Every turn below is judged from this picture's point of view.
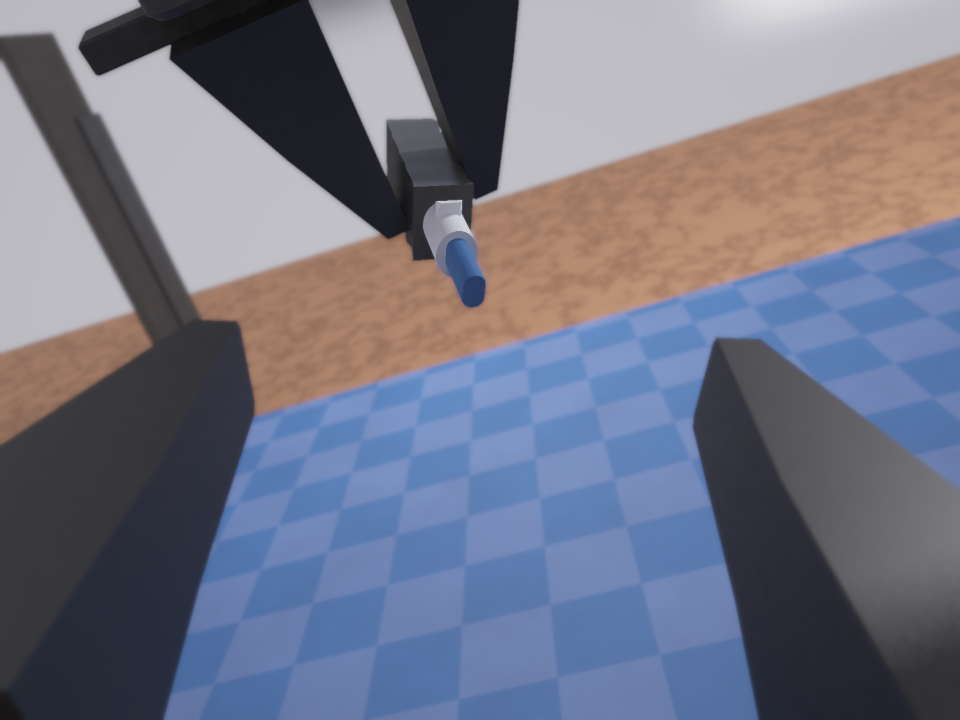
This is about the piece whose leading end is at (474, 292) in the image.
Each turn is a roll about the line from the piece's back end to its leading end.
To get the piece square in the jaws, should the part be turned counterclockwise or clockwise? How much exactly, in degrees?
22° counterclockwise
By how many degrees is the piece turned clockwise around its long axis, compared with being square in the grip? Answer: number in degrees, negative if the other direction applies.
22
